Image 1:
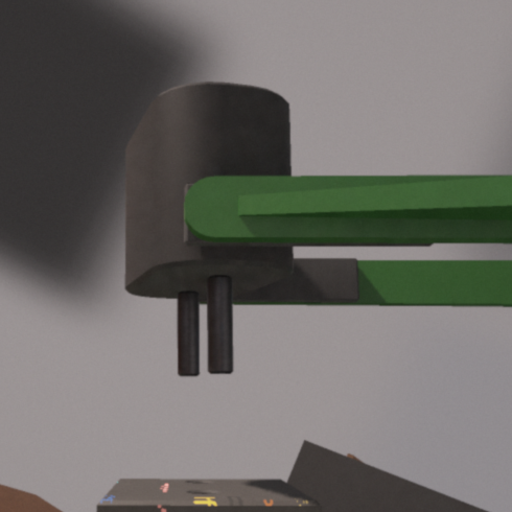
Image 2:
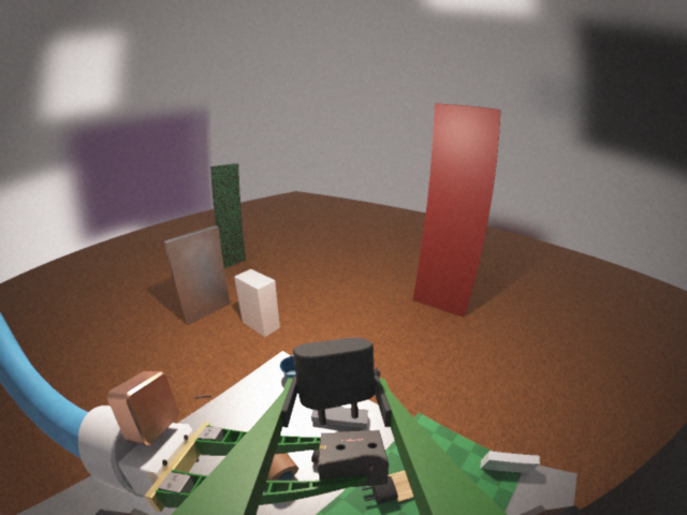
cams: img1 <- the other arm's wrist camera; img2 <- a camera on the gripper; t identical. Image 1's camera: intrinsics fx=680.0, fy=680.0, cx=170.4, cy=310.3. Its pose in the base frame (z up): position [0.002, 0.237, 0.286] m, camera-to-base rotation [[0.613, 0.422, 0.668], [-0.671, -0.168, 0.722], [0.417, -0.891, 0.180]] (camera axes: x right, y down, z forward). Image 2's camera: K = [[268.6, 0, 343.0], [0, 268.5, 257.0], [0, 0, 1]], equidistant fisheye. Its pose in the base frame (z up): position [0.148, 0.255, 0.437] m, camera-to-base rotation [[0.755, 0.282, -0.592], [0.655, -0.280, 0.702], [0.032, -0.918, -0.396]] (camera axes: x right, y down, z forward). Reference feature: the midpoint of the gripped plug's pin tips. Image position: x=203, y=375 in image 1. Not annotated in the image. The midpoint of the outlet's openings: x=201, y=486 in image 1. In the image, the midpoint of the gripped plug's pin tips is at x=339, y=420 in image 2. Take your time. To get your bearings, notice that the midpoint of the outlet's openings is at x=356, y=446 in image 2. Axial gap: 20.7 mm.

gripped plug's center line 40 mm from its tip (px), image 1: x=201, y=162
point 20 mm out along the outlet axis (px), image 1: x=201, y=381
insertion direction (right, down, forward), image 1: [0.00, 0.99, -0.15]
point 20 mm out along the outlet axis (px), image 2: x=356, y=420
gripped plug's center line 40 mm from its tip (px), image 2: x=333, y=357
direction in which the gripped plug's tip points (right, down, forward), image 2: [0.06, 1.00, -0.02]
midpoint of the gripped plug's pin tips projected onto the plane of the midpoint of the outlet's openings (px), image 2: x=340, y=447
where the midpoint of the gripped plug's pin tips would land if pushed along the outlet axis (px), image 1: x=204, y=492
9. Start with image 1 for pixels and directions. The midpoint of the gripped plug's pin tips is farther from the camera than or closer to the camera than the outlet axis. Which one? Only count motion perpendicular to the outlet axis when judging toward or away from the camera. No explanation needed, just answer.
closer
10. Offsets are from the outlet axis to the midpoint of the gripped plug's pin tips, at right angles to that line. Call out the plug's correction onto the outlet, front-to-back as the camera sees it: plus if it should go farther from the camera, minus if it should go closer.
+9.7 mm
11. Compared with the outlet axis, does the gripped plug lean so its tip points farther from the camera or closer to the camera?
farther
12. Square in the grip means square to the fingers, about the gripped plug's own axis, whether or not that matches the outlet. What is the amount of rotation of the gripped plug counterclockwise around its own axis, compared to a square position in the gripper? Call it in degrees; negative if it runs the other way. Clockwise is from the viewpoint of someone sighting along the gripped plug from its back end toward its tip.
15.4
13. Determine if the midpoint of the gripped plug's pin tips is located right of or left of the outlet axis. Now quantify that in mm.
right, 0.5 mm
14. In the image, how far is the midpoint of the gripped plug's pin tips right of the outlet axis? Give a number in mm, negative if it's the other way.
0.5
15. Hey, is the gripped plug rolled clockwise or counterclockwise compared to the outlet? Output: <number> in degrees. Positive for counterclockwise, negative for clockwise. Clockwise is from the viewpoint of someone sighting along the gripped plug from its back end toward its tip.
15.4
